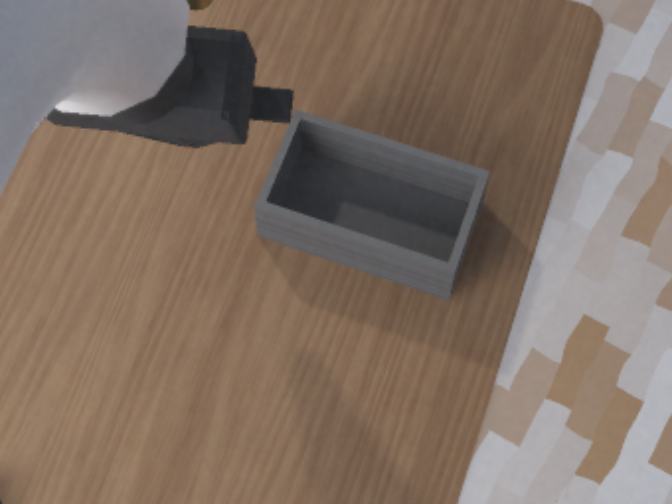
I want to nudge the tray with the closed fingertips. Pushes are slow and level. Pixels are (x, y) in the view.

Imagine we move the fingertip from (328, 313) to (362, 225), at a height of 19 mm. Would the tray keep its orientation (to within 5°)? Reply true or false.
true
